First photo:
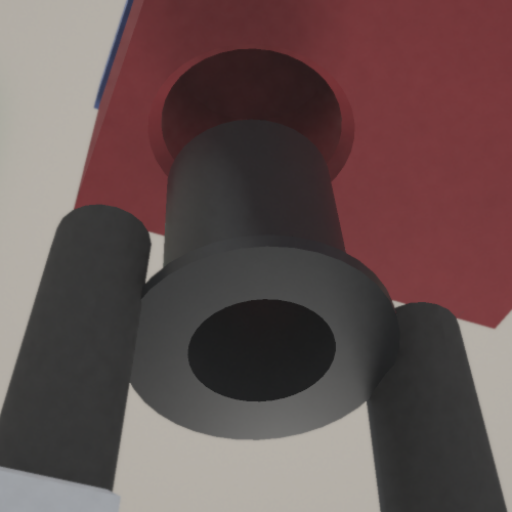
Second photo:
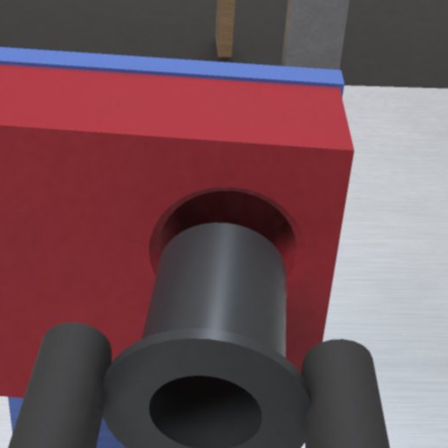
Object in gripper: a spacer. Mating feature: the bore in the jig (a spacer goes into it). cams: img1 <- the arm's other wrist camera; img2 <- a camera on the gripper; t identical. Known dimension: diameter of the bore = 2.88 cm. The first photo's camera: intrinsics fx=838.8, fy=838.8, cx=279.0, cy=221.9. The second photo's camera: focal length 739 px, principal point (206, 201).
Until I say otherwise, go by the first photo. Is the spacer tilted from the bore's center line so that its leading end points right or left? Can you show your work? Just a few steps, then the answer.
Leading end at (249, 189)
30 mm back along its center line: (260, 333)
If it were straight, that would be at (247, 344)
The difference has a component of 13.3 px right
At about 8.08 px/mm, that's 13.3 / 8.08 = 1.6 mm
Its back end leans asin(1.6 / 30) = 3° that way, so its leading end points left
Final answer: Left

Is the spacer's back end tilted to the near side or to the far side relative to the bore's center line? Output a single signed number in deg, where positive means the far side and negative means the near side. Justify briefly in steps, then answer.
If it were straight, the spacer would be seen about 40° from end-on
It's seen about 36° from end-on
Its back end leans 40 - 36 = 4° to the near side, so its leading end points to the far side
Final answer: -4

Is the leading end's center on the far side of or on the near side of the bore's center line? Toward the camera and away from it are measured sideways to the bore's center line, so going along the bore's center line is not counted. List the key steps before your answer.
The first photo: leading end at (249, 189), bore at (251, 135)
The second photo: leading end at (222, 274), bore at (227, 255)
Let g be the gap along the axis, d the offset away from the first photo's camera, and s the offset to the right in the first photo
s ≈ -0.3 mm
In the first photo it looks 8.2 mm out along the axis: 0.59 g + 0.81 d = 8.2
In the second photo it looks 3.6 mm out along the axis: 0.57 g - 0.77 d + 0.29 s = 3.6
Solving: g = 10.2 mm, d = 2.7 mm
Final answer: Far side

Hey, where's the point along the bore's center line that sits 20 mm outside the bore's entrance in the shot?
(250, 219)

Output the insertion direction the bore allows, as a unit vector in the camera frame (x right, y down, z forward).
[-0.02, -0.67, 0.74]

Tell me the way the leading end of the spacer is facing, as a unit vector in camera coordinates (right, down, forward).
[-0.07, -0.62, 0.78]

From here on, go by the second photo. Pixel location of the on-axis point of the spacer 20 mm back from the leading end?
(212, 351)

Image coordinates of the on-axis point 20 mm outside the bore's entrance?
(222, 318)

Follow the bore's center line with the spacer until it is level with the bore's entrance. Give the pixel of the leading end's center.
(224, 244)

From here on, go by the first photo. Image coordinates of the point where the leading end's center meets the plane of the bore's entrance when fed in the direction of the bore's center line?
(249, 148)
